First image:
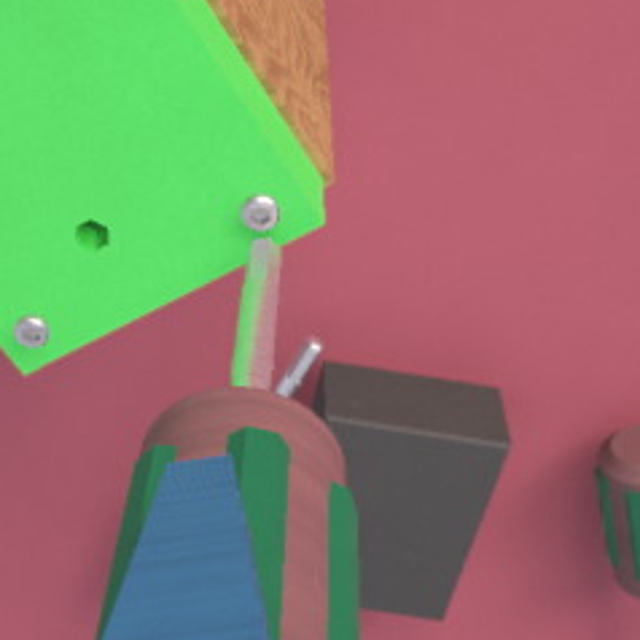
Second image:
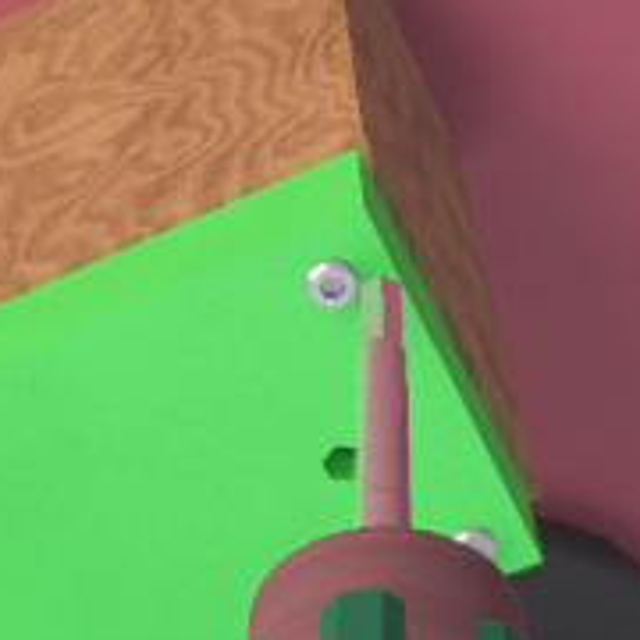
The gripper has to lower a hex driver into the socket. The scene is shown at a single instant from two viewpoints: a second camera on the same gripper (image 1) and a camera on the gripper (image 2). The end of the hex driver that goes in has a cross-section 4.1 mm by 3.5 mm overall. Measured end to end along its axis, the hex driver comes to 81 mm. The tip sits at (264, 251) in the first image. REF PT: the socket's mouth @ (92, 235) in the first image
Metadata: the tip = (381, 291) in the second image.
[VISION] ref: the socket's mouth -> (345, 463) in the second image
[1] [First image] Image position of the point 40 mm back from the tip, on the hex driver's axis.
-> (242, 458)

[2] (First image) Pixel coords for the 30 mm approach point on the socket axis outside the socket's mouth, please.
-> (53, 388)

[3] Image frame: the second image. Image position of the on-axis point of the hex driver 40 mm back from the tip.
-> (385, 608)

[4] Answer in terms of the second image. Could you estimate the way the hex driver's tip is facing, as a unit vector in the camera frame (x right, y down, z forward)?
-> [0.05, -0.61, 0.79]

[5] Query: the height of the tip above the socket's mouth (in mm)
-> 2.4 mm

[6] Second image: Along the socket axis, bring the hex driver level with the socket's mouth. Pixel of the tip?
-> (379, 277)

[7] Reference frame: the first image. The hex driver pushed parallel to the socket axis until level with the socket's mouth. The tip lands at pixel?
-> (264, 240)

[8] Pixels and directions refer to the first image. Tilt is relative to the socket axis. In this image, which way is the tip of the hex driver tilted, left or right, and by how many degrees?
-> Right, 2 degrees

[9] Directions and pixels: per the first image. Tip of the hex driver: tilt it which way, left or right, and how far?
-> 2° to the left

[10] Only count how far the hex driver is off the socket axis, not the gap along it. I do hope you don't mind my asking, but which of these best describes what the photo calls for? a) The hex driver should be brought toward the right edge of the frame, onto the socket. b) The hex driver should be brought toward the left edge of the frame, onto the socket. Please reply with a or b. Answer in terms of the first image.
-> b

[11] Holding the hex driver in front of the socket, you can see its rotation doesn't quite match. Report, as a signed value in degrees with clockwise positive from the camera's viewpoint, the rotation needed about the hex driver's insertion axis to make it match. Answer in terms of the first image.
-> -21 degrees

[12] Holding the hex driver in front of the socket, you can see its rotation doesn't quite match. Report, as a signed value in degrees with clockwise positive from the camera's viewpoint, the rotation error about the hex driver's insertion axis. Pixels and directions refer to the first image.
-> +21 degrees

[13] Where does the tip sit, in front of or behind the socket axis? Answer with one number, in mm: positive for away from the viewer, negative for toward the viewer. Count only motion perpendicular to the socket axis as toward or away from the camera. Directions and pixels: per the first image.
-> -2.8

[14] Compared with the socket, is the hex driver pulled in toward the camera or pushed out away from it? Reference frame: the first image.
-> Pulled in

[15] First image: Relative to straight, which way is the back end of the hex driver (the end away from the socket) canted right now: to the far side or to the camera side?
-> Camera side
